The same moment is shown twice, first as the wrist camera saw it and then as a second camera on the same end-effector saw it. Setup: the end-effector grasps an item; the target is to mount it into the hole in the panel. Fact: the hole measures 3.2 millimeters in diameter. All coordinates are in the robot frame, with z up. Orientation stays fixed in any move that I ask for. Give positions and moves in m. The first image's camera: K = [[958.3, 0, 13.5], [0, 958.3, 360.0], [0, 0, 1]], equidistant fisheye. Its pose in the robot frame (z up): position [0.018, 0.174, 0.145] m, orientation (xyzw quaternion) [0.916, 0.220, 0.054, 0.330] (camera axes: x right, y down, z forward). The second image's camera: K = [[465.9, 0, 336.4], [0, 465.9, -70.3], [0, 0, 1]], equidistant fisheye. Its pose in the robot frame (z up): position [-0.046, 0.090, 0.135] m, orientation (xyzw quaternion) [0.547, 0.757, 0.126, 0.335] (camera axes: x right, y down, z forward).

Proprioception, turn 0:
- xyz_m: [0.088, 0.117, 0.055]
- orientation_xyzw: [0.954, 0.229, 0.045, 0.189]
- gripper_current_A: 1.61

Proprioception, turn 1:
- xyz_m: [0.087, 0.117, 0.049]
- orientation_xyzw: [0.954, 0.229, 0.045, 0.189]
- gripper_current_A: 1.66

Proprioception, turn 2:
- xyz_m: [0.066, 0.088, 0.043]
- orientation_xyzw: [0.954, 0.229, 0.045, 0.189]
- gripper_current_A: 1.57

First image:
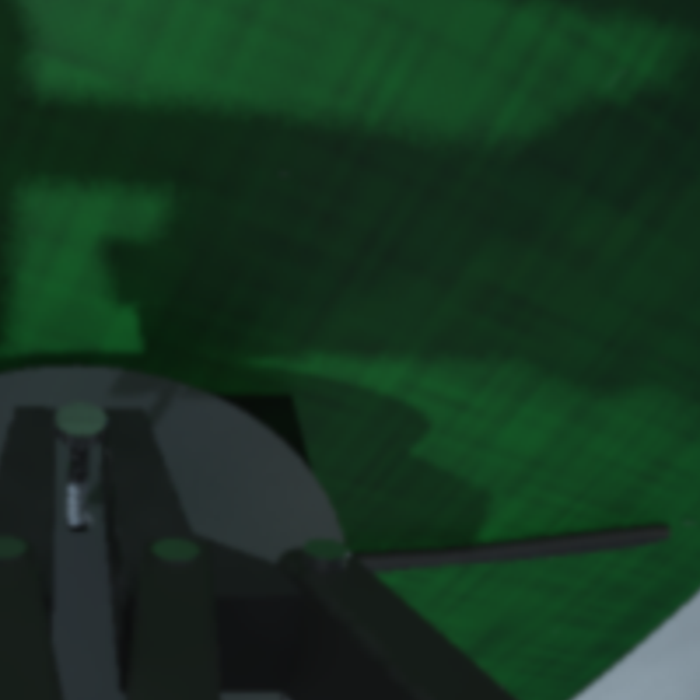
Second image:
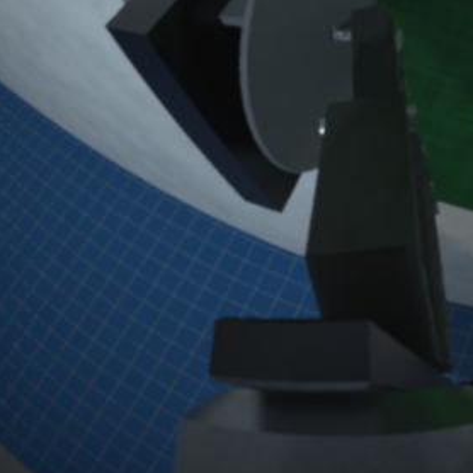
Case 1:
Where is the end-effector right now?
[0.066, 0.088, 0.043]
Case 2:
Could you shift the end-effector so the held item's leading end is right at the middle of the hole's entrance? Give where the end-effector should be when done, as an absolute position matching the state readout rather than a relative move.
[0.067, 0.087, 0.042]
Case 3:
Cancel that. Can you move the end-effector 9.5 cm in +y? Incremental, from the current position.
[0.000, 0.095, 0.000]
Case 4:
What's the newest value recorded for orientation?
[0.954, 0.229, 0.045, 0.189]
